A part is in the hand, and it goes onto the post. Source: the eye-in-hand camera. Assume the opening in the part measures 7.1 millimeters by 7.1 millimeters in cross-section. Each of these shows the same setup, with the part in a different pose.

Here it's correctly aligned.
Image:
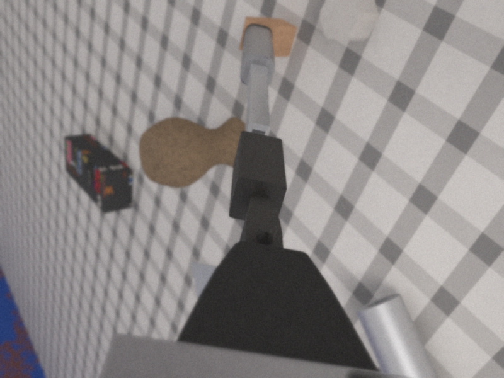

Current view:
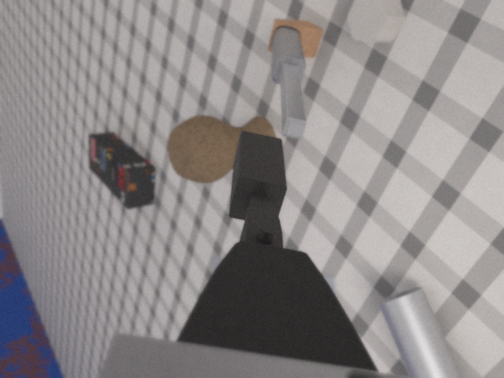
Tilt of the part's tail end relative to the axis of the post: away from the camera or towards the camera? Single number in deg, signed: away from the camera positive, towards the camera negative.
0
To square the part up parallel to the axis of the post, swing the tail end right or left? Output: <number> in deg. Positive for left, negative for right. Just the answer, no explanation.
1
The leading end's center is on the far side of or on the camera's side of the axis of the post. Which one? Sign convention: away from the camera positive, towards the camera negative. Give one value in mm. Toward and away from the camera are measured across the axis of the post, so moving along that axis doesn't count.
-2.7

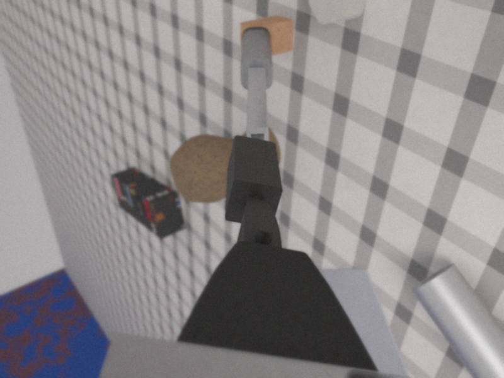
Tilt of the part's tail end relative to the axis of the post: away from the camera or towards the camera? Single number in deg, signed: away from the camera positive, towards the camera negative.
-1
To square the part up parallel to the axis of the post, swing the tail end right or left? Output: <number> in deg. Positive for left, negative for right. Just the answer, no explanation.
2
